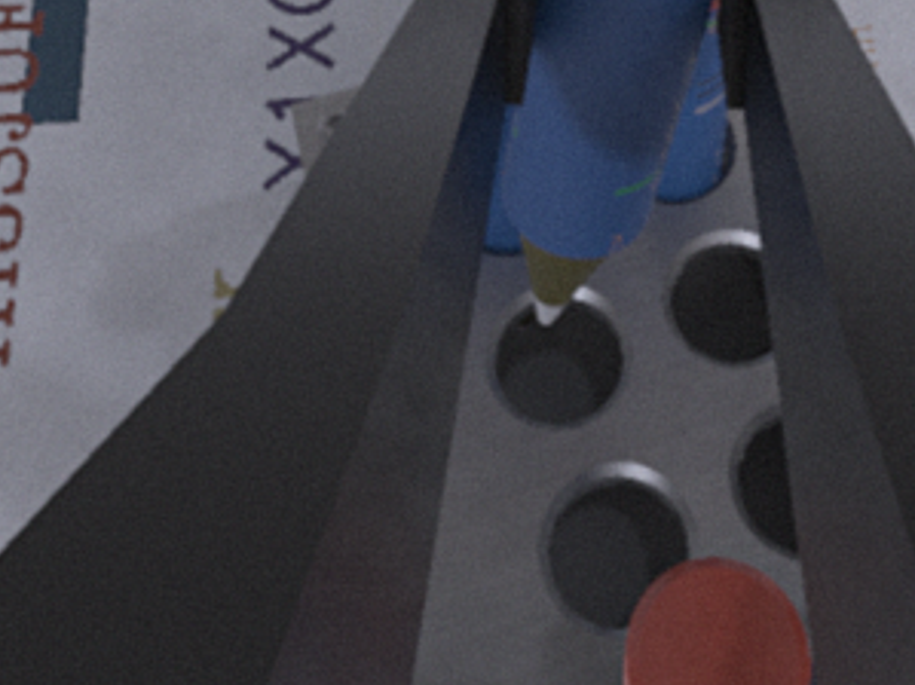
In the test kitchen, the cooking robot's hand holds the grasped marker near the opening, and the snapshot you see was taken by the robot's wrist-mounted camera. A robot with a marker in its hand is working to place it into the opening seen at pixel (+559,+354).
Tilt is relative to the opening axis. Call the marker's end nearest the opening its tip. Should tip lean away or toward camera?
away
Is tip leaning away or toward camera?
toward
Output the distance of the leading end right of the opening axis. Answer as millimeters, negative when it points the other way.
-1.2
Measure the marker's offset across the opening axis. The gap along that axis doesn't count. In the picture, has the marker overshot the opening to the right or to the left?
It has overshot to the left.
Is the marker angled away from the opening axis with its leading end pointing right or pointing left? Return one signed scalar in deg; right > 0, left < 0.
-10
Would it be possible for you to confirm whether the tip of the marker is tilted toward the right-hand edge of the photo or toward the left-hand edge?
It is tilted toward the left-hand edge.
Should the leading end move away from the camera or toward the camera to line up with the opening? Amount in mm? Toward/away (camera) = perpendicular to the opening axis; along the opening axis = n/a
7.8 mm away
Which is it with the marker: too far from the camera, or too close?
Too close to the camera, 7.8 mm.
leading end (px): (545, 317)
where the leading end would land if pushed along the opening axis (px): (553, 422)
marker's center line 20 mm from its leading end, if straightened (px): (539, 221)
